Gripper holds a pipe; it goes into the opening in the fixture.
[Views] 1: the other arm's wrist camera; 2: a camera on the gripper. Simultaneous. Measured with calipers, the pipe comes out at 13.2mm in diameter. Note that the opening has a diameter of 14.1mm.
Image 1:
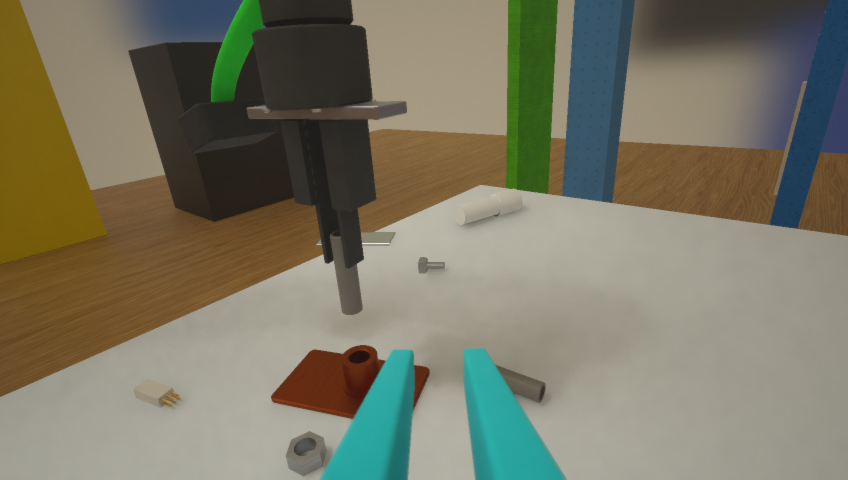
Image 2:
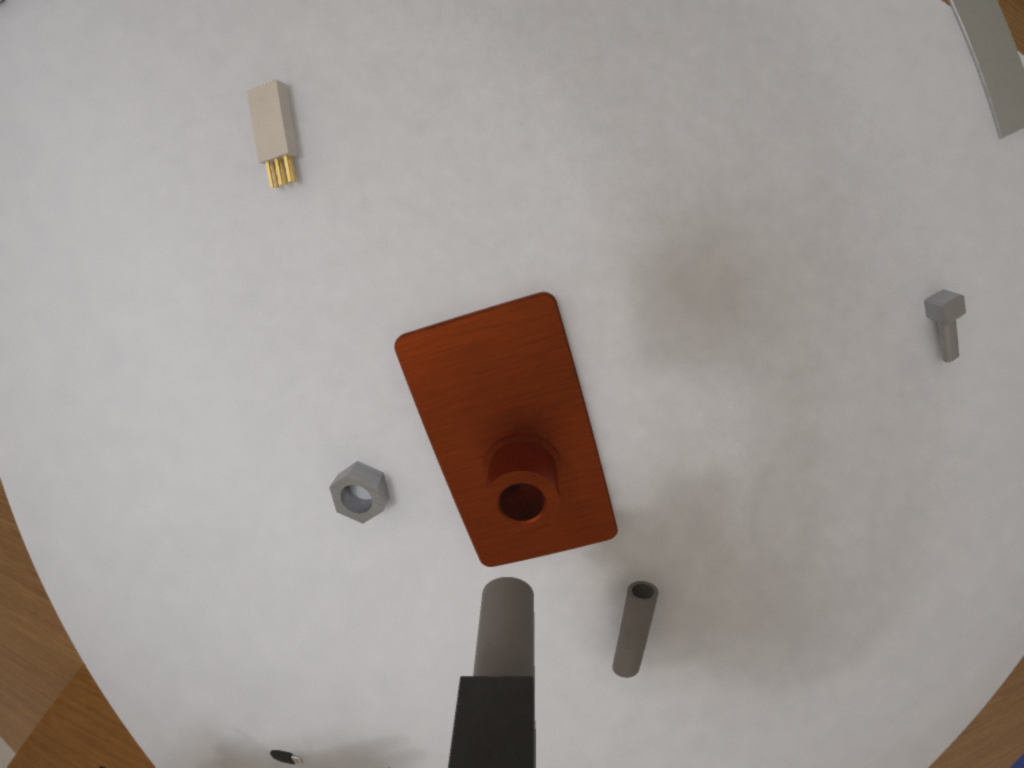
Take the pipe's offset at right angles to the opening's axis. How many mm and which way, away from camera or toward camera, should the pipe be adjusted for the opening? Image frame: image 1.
4.4 mm away from the camera.

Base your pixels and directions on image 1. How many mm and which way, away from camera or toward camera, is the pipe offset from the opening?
4.4 mm toward the camera.

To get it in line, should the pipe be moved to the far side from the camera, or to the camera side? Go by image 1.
To the far side from the camera, 4.4 mm.
